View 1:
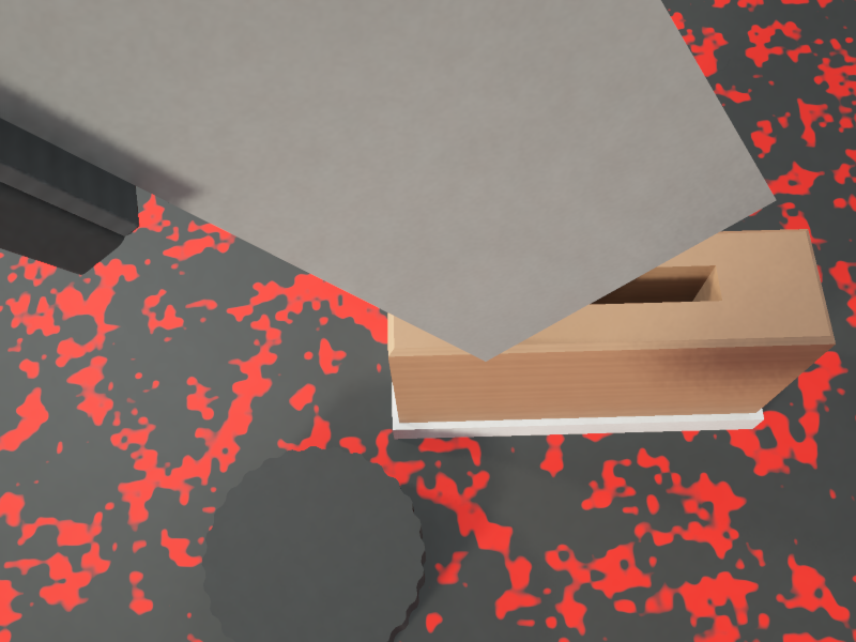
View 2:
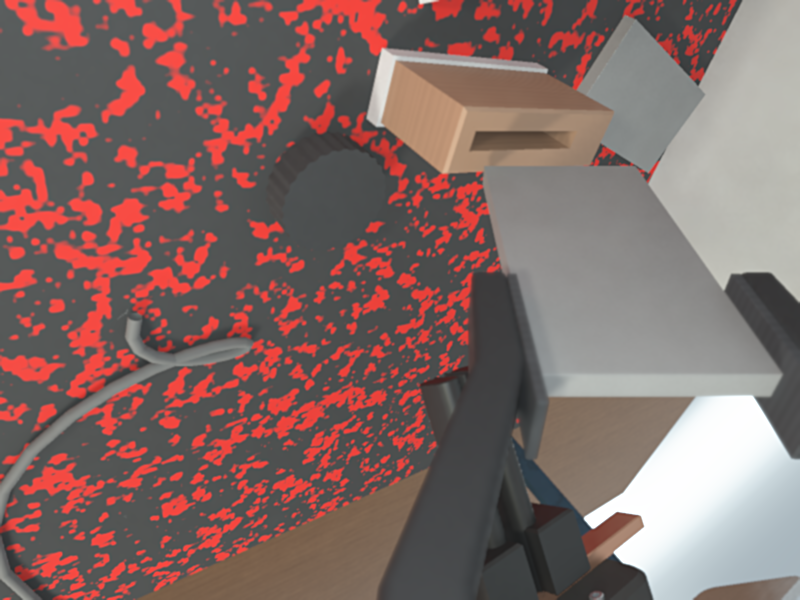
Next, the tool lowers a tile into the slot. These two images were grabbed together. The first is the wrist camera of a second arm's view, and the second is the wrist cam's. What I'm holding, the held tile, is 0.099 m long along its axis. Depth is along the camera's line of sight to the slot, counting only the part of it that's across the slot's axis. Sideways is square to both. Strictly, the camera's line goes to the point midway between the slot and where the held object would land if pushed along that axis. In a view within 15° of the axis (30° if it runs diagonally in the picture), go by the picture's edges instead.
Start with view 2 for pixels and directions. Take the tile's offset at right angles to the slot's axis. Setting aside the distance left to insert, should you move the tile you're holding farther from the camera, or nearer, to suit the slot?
Nearer
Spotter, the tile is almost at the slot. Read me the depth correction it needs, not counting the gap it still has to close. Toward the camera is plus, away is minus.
+4.9 mm
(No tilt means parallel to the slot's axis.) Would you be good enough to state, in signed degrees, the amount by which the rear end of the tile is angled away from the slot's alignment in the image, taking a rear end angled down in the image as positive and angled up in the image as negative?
+14°
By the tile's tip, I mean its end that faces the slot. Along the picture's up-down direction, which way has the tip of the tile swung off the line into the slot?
Upward
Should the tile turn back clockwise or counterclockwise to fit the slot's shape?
clockwise
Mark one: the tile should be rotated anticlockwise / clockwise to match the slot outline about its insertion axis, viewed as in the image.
clockwise
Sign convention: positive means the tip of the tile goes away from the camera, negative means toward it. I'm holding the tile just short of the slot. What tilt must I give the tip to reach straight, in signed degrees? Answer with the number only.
-31
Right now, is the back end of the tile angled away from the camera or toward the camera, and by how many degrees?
Toward the camera, 31 degrees
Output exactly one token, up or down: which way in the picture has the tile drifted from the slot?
down
